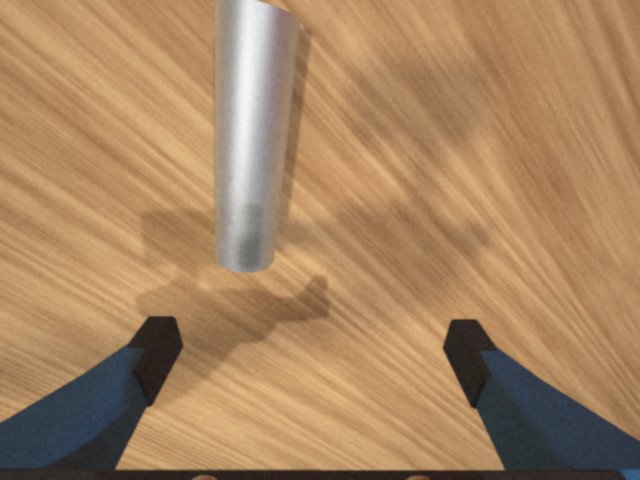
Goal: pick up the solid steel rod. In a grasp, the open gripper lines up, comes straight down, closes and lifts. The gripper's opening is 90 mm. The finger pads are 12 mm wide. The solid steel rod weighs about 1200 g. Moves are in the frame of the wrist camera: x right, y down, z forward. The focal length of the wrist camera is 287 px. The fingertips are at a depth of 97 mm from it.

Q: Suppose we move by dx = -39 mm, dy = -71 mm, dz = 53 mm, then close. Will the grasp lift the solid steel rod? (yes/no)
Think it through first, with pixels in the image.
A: Open fingertips: [155, 162] and [327, 165]
Their height above the table: 35 mm
Way in: clear.
The fingers overlap it by 4 mm from their tips.
They meet a corner or a slope.
That's too steep for friction to hold.
Answer: no

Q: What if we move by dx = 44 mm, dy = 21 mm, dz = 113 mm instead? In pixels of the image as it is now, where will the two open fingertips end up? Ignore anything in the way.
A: [316, 311] and [438, 312]

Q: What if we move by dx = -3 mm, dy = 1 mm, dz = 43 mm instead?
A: [217, 306] and [400, 308]
